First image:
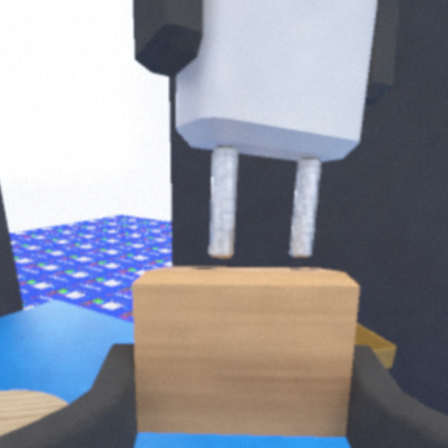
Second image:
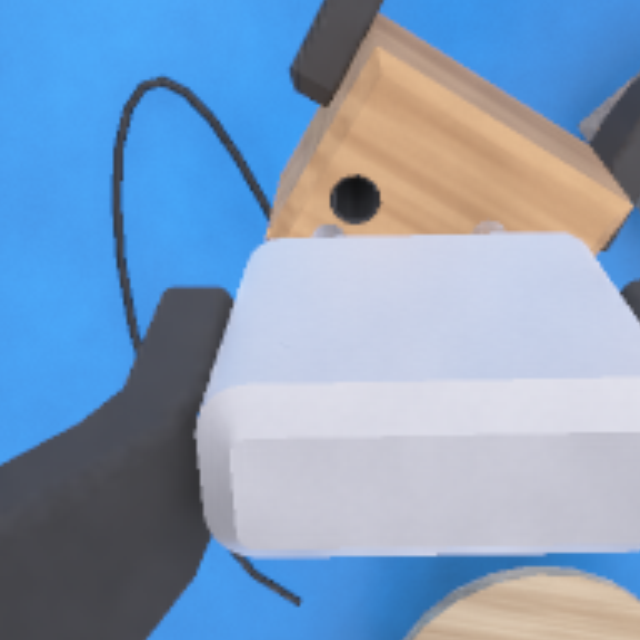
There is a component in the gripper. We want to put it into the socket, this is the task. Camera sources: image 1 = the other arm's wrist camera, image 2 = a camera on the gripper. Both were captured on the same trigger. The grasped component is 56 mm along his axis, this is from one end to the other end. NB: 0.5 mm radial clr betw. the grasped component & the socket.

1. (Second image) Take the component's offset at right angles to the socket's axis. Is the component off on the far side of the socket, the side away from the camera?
No
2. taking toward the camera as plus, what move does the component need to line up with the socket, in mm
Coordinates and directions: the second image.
-1.1 mm
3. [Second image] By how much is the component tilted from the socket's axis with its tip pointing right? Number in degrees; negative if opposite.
-1
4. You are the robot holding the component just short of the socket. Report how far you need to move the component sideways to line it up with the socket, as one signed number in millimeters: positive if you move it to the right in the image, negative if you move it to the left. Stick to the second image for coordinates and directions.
+1.6 mm
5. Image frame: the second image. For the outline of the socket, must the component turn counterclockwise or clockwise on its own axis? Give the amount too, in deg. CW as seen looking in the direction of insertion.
Clockwise, 32°
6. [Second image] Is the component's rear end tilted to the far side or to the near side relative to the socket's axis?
Near side
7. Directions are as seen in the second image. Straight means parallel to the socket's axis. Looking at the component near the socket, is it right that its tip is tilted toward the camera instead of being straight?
No
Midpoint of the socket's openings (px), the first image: (252, 269)
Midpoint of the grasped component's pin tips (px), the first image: (262, 256)
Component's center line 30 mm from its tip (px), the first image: (275, 79)
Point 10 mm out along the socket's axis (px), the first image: (254, 215)
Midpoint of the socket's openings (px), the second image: (422, 238)
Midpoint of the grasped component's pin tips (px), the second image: (408, 238)
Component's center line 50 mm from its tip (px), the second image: (441, 451)
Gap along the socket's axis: 2.3 mm
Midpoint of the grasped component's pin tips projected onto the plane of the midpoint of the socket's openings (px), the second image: (407, 231)
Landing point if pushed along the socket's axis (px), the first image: (262, 269)
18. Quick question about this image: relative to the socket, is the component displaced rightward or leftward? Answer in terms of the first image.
It's displaced rightward.
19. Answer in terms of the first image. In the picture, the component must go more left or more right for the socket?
More left
